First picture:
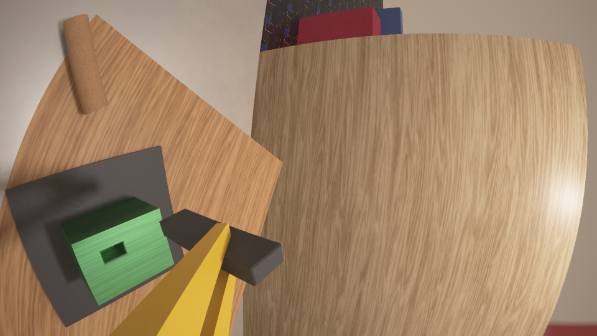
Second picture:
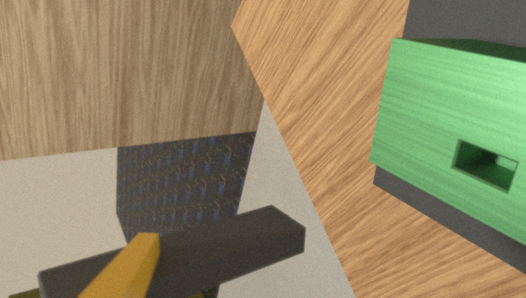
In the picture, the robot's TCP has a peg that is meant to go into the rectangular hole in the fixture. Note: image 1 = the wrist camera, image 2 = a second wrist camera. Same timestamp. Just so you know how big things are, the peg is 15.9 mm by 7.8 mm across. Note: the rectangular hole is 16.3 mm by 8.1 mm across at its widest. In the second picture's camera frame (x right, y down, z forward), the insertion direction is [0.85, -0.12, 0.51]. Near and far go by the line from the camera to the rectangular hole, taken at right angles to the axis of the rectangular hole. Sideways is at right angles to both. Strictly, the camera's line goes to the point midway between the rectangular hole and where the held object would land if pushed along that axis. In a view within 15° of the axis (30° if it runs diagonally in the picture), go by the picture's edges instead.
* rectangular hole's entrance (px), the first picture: (113, 252)
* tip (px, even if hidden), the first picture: (173, 221)
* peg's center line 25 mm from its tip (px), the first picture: (201, 235)
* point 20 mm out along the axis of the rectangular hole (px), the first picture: (126, 265)
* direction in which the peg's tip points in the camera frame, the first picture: [-0.82, -0.09, 0.57]
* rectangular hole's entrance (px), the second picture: (482, 165)
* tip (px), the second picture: (288, 226)
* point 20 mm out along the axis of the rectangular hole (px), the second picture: (435, 176)
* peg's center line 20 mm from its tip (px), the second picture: (228, 247)
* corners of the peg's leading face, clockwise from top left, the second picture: (274, 206), (306, 227), (304, 249), (273, 226)
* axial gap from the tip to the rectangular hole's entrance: 44 mm
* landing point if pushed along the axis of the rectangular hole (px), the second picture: (394, 198)
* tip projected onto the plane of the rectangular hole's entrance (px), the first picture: (138, 203)

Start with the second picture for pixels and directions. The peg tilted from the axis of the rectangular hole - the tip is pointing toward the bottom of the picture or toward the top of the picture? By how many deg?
3 degrees up

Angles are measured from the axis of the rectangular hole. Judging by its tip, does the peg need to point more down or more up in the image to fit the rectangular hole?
down

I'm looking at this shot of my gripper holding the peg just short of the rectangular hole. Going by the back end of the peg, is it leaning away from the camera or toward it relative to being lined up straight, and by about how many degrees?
Toward the camera, 2°

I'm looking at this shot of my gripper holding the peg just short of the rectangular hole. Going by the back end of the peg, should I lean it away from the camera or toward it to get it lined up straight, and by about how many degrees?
Away from the camera, 2°

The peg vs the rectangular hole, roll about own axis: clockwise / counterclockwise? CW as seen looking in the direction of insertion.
counterclockwise

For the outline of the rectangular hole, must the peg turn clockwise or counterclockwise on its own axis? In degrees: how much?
4 degrees clockwise

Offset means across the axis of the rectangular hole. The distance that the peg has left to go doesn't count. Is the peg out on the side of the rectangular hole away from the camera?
Yes

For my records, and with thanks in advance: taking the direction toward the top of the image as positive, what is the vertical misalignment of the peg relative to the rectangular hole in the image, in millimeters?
-3 mm

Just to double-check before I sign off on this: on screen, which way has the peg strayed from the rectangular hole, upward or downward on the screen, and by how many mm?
Downward, 3 mm

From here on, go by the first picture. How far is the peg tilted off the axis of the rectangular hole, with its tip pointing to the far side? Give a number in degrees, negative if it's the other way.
3
